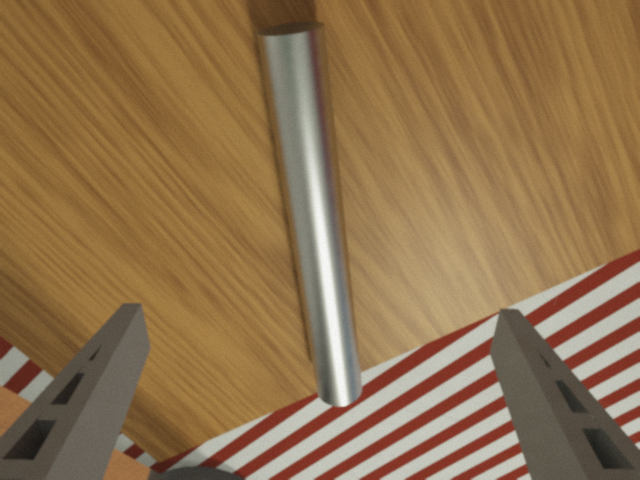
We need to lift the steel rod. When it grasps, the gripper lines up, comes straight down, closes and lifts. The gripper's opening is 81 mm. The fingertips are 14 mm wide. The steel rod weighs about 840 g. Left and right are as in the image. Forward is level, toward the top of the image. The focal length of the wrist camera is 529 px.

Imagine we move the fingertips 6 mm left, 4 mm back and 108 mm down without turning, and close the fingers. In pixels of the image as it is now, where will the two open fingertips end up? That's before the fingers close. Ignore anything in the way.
(210, 160) and (407, 162)

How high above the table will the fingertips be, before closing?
29 mm

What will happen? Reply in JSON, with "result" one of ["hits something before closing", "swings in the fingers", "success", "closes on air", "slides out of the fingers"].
{"result": "closes on air"}
